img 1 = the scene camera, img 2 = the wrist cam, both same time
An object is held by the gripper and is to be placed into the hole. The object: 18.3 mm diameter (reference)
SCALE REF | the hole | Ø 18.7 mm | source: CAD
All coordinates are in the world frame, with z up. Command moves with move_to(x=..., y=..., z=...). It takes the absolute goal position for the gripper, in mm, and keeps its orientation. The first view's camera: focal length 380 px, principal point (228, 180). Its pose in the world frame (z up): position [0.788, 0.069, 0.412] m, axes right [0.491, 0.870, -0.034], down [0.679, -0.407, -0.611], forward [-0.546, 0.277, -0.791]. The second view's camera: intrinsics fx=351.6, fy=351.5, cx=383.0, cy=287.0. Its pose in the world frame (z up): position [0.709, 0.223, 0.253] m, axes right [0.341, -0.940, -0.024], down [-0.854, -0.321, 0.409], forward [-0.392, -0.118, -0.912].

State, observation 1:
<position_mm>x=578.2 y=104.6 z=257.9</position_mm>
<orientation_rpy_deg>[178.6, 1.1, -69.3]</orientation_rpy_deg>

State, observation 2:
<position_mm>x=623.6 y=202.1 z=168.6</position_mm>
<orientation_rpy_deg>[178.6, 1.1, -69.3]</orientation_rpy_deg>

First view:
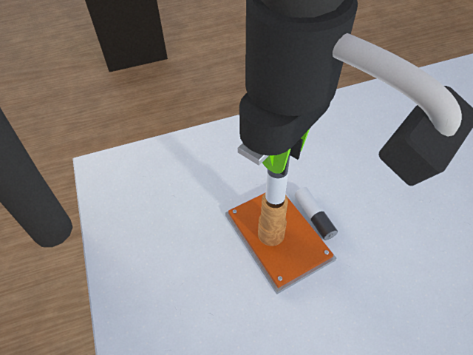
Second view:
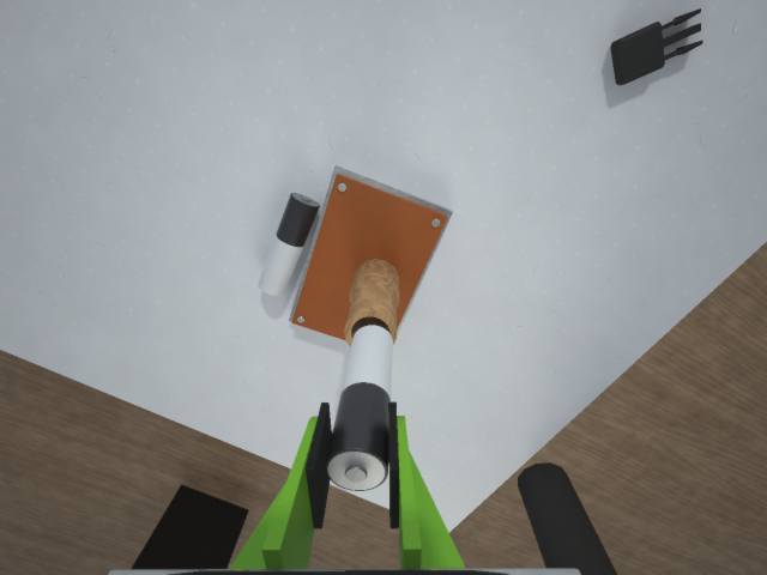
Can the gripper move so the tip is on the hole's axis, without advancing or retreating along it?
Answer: move_to(x=622.2, y=203.2, z=168.6)
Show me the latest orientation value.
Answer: [178.6, 1.1, -69.3]
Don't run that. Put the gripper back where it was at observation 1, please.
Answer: move_to(x=578.2, y=104.6, z=257.9)
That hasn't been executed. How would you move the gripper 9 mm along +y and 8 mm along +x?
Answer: move_to(x=631.6, y=211.1, z=168.6)
